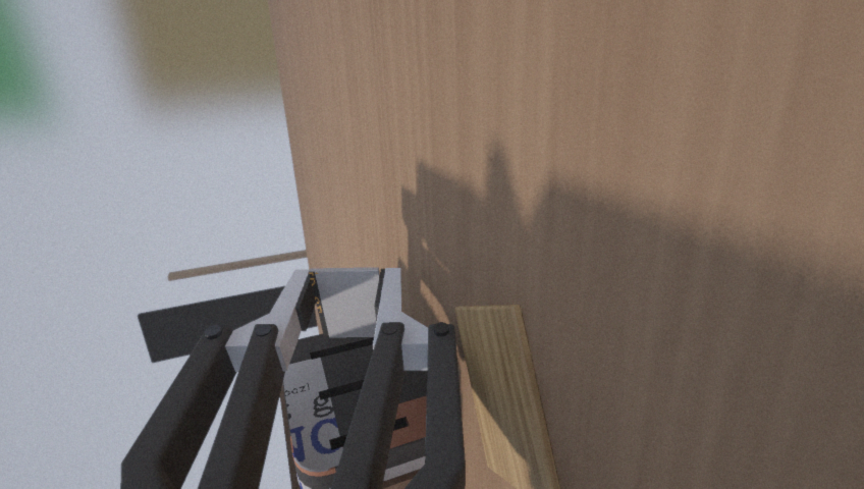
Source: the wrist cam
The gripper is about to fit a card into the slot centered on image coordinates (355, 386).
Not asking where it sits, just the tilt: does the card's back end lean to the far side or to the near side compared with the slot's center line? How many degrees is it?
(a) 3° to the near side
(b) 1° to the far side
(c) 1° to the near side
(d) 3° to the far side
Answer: a
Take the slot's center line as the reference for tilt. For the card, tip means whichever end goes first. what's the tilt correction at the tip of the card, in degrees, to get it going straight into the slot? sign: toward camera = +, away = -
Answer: +3°
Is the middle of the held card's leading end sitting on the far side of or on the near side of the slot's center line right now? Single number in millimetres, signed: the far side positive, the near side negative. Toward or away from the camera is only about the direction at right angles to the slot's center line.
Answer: +16.9
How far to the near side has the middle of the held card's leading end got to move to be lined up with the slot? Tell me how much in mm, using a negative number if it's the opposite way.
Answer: +16.9
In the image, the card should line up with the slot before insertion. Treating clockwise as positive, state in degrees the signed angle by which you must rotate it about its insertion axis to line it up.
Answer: -22°
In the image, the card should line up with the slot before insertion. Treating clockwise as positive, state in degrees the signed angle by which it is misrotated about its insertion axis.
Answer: +22°
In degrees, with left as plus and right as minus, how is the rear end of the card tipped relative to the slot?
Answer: +4°
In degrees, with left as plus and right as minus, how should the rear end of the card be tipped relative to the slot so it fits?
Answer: -4°
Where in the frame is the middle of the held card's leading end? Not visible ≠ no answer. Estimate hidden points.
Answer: (355, 335)
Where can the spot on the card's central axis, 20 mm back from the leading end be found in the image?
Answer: (348, 295)
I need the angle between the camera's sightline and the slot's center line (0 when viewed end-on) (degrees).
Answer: 43°
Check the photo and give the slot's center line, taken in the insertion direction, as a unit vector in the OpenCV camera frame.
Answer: [-0.02, 0.86, 0.51]
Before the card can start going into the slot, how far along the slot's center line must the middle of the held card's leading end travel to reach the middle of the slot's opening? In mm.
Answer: 8.9 mm
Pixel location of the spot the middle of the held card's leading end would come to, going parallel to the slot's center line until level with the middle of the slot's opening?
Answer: (357, 352)
